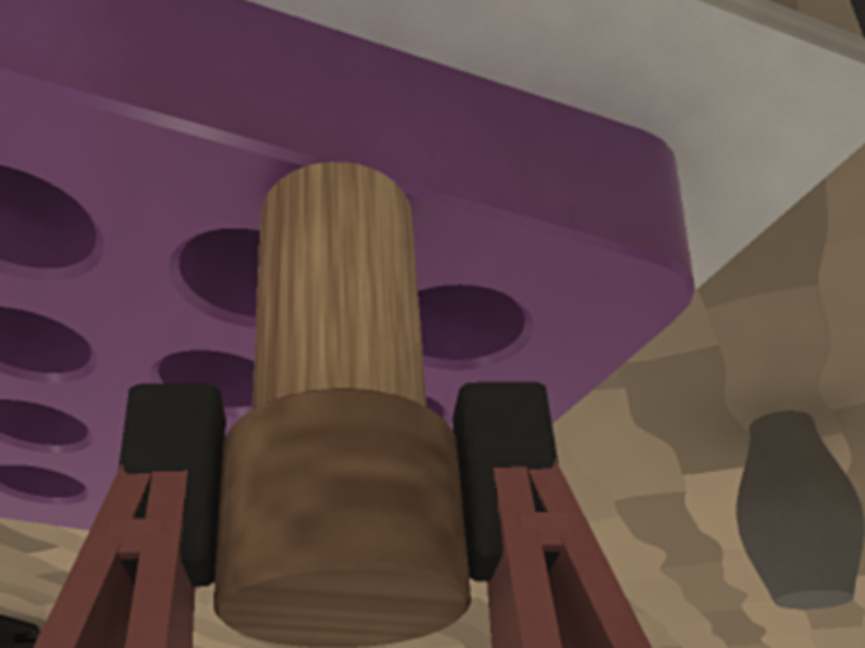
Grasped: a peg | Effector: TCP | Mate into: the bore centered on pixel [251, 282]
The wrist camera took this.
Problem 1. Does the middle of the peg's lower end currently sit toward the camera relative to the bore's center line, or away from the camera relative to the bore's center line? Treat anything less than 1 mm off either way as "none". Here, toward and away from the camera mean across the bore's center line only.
toward
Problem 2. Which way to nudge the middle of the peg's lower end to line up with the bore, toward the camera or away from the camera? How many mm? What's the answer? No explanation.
away, 15.1 mm
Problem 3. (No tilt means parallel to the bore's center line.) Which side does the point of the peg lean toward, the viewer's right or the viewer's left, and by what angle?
The viewer's left, 4.2°
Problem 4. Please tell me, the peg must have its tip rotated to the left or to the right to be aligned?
To the right.
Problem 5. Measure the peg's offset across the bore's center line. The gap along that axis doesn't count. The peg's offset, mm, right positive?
9.2 mm
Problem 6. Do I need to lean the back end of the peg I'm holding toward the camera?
No.
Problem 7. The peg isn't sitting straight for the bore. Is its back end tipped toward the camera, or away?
Toward
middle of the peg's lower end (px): [336, 221]
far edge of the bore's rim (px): [249, 322]
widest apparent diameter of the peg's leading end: 151 px
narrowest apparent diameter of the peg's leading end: 109 px
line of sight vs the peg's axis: 45.5°
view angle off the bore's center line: 54.0°
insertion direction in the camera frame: [0.05, -0.90, 0.44]
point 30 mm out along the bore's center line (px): [220, 500]
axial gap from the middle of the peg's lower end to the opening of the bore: 1.0 mm
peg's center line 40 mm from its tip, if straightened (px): [306, 562]
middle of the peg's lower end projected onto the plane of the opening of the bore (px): [337, 214]
